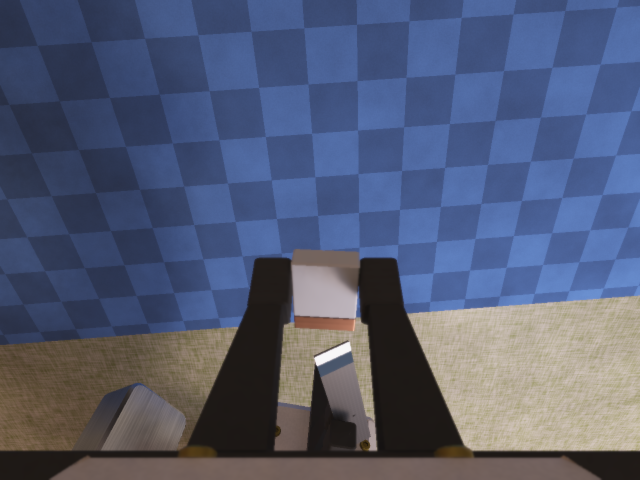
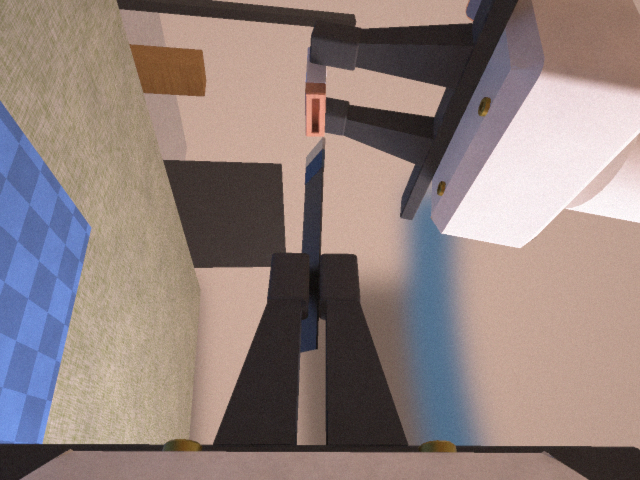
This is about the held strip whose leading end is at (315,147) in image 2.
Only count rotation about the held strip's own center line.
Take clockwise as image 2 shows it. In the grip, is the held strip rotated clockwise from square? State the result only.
Yes
